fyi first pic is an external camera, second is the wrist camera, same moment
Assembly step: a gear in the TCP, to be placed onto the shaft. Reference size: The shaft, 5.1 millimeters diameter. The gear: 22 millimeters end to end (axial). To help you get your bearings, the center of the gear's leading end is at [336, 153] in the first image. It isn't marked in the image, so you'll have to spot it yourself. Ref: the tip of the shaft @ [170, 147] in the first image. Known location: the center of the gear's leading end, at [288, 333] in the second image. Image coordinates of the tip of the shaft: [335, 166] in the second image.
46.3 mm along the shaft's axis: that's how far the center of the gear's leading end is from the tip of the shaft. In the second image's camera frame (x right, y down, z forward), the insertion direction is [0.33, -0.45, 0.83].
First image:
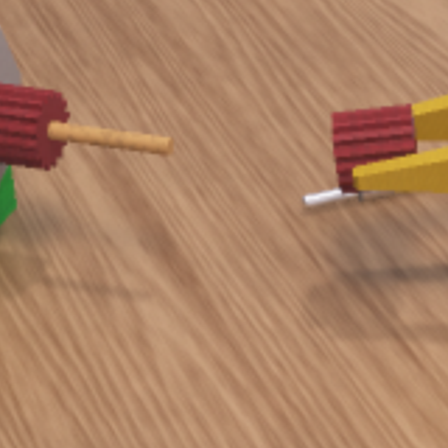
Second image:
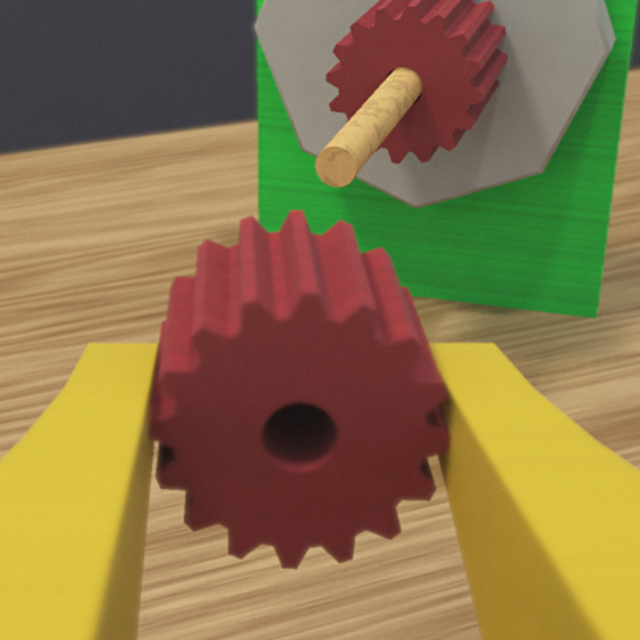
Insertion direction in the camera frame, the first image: [-0.96, -0.15, 0.25]
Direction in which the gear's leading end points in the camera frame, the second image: [0.00, -0.40, 0.92]
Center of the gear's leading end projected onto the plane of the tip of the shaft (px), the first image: [181, 132]
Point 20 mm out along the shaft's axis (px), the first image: [237, 156]
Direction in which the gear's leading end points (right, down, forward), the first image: [-0.99, 0.11, 0.02]
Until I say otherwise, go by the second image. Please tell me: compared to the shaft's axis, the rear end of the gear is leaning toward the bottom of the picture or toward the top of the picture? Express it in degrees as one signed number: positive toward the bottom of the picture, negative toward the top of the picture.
-5
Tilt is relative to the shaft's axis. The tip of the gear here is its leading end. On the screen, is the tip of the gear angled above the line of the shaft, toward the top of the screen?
No
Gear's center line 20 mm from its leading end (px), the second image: [298, 426]
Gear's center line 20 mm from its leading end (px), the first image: [408, 145]
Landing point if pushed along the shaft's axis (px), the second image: [403, 170]
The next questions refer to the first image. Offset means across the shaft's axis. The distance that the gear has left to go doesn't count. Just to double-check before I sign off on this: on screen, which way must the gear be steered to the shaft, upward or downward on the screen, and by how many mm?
Downward, 5 mm
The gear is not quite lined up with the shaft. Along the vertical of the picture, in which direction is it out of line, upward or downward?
Upward
